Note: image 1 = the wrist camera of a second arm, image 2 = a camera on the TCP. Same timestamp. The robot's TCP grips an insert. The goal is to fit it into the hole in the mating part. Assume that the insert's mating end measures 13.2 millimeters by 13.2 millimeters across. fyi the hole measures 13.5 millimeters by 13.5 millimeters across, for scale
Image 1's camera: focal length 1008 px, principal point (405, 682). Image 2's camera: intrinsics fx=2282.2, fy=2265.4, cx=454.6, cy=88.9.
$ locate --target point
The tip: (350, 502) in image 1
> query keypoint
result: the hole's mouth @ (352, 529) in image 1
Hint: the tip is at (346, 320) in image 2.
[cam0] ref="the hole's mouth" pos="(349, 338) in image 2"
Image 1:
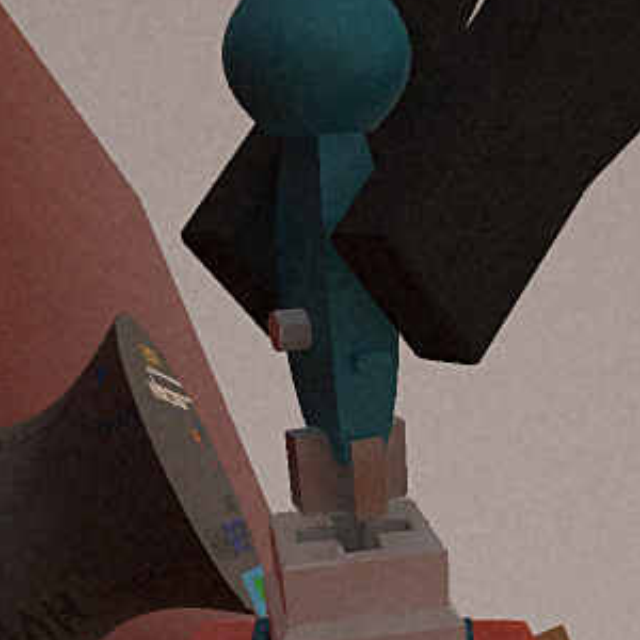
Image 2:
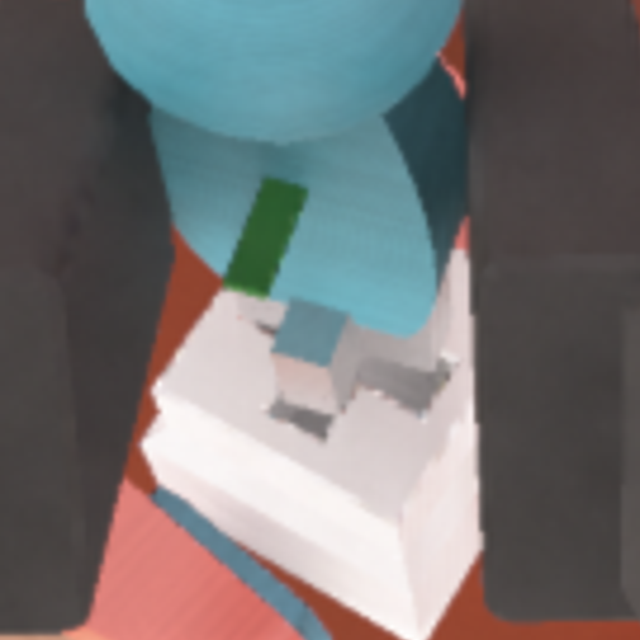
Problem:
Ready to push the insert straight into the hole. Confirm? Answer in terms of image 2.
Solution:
Not yet. Roll the insert 12.8 degrees clockwise, as seen from its tail end. Then push it straight in.
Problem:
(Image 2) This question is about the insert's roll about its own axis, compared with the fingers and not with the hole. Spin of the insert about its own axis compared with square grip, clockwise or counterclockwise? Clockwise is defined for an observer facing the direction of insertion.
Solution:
Clockwise
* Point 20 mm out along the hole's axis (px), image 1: (340, 356)
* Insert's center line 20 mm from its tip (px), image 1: (337, 324)
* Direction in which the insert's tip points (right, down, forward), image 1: [0.05, 0.87, 0.49]
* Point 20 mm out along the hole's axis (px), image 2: (323, 210)
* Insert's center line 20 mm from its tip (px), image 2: (320, 186)
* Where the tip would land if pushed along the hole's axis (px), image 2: (350, 339)
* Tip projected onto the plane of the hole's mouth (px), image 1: (352, 529)
